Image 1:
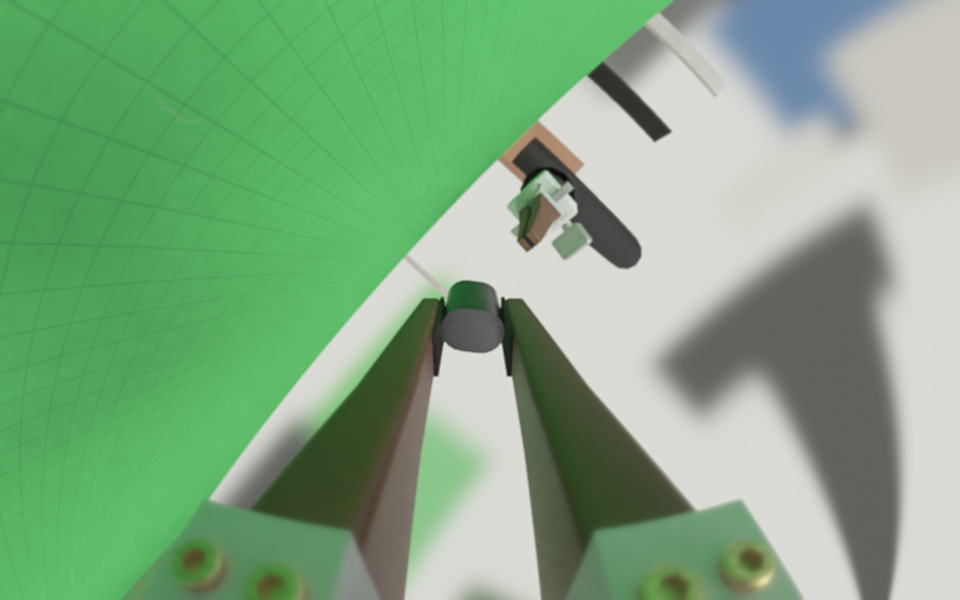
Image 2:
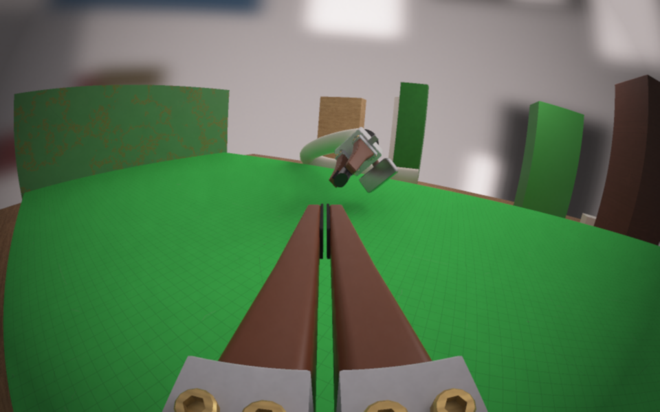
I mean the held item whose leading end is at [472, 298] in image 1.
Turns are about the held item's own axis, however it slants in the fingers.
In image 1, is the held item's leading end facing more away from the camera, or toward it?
Away
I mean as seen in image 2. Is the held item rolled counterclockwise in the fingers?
Yes
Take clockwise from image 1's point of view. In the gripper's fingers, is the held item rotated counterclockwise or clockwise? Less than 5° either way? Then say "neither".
Clockwise
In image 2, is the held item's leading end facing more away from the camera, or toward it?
Toward
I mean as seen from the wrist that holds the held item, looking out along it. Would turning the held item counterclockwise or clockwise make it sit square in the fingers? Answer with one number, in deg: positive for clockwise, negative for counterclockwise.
-8
